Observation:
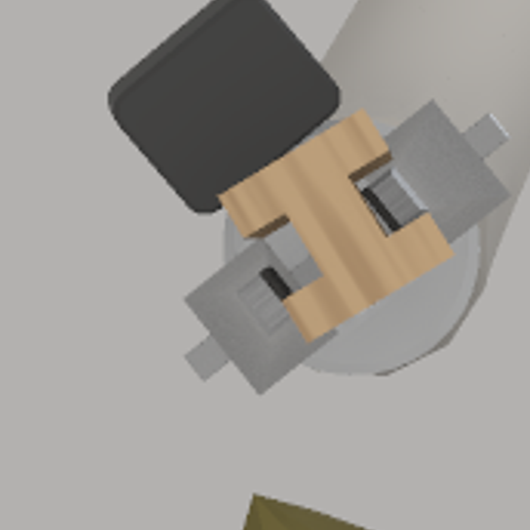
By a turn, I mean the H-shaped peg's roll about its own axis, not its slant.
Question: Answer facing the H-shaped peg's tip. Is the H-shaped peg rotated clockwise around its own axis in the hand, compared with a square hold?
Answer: yes
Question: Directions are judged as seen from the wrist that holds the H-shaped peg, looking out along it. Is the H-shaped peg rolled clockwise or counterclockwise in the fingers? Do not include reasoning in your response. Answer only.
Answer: counterclockwise
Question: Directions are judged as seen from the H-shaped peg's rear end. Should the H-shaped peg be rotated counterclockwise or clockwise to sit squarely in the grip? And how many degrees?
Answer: clockwise, 7.4 degrees
